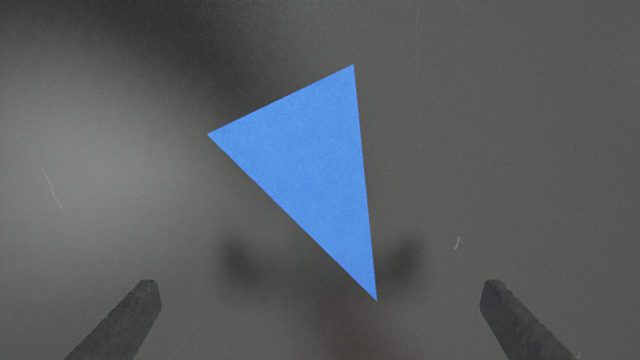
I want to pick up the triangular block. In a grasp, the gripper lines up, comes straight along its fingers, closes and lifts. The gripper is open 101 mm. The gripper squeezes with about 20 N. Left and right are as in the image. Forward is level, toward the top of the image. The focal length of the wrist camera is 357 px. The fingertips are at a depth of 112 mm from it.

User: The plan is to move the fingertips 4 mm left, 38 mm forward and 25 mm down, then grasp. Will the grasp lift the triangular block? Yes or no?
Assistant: No
